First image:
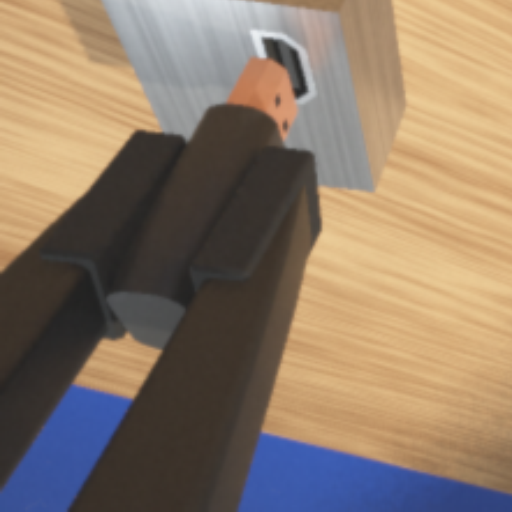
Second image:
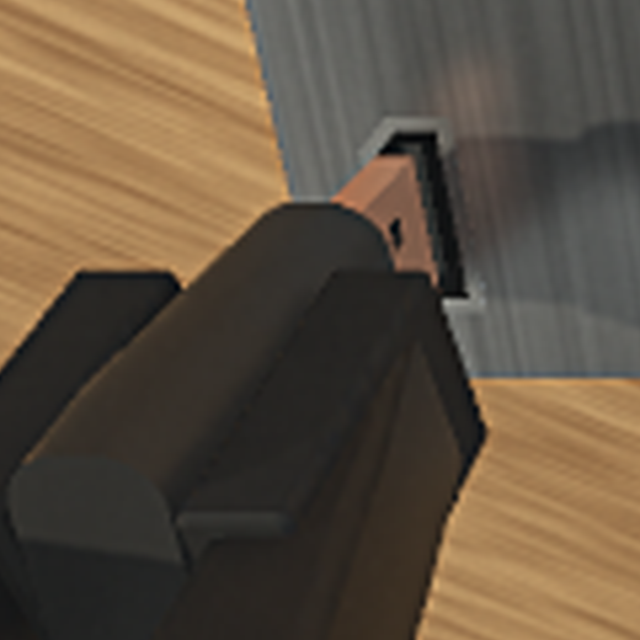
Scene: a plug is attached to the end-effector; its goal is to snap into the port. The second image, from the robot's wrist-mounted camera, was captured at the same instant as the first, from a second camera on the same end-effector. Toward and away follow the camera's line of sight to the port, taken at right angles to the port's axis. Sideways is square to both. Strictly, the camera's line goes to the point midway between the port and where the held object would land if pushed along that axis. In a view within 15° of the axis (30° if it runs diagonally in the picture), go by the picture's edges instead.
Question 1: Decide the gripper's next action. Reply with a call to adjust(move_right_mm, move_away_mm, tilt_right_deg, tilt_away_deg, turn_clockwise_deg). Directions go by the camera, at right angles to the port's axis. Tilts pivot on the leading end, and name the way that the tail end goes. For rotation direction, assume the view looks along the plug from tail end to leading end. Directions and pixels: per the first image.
adjust(0.1, -0.1, 0, 0, 0)
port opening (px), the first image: (286, 69)
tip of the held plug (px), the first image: (277, 87)
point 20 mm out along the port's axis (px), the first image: (227, 187)
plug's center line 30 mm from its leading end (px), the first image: (178, 284)
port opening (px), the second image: (420, 216)
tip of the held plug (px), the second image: (400, 239)
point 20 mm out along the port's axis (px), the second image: (279, 377)
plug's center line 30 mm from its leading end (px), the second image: (160, 515)
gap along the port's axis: 3 mm
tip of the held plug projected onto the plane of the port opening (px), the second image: (421, 215)
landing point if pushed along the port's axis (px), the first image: (286, 69)
